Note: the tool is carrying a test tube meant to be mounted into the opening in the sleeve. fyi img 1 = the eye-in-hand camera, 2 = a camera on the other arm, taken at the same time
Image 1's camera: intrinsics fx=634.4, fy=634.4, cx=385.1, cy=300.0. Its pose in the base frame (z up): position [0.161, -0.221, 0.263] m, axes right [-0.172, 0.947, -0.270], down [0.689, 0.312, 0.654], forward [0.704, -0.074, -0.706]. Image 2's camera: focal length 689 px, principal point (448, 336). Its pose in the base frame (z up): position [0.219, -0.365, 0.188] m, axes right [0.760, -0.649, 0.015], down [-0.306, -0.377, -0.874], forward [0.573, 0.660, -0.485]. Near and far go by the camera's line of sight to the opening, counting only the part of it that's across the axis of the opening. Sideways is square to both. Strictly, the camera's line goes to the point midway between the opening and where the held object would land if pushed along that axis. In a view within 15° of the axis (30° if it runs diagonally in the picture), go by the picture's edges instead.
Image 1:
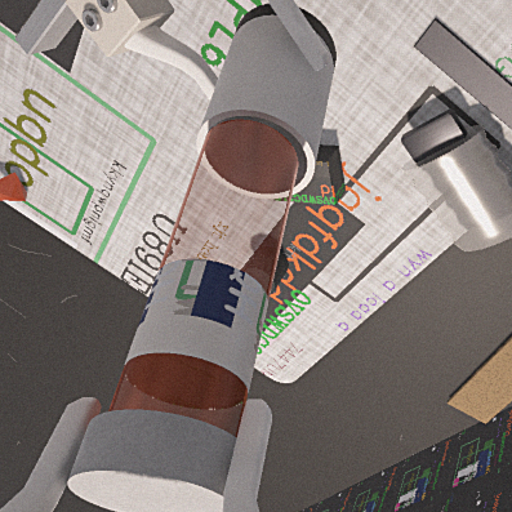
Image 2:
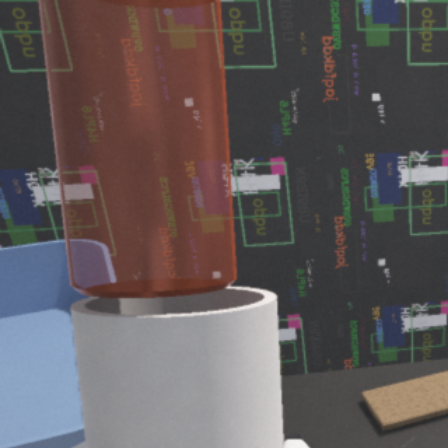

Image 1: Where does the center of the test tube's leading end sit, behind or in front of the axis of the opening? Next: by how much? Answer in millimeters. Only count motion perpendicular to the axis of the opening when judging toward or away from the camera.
in front, 2.8 mm
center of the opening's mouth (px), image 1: (256, 157)
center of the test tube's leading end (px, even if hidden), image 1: (252, 154)
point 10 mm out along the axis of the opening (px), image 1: (247, 188)
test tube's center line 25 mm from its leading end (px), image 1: (228, 237)
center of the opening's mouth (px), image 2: (178, 299)
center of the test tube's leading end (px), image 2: (157, 287)
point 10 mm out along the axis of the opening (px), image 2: (173, 230)
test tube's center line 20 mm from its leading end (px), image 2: (145, 141)
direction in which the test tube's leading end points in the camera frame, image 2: [-0.01, 0.98, 0.21]
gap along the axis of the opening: 2.1 mm
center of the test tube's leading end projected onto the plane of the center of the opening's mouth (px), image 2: (158, 302)
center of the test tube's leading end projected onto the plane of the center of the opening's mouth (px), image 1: (254, 148)
